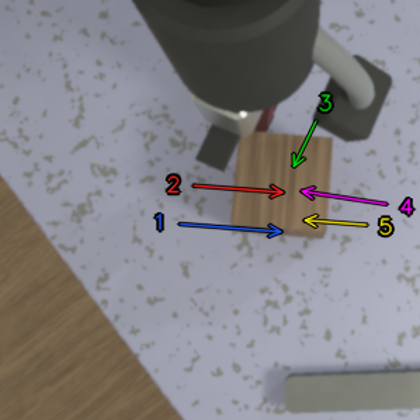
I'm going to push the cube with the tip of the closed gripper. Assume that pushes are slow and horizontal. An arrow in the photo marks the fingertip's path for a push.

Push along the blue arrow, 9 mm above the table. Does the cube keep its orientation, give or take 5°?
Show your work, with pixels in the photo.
The push goes from (179, 224) to (280, 231).
In the photo, it goes mostly right.
The center of mass is at (284, 188). Projected to the push's height, it's at (285, 194).
The push's line passes below the center of mass.
Pushing right, below the center of mass, turns it counterclockwise.
Answer: No
